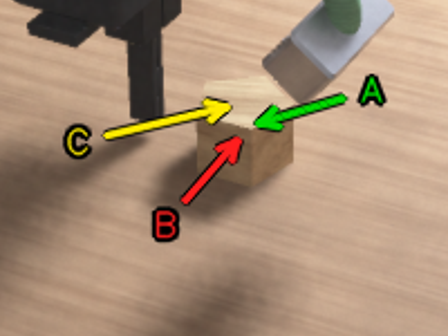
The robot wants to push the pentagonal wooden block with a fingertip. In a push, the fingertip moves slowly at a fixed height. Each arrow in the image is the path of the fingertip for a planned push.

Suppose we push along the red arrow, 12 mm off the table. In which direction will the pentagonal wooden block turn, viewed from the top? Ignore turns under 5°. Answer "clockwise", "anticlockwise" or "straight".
straight
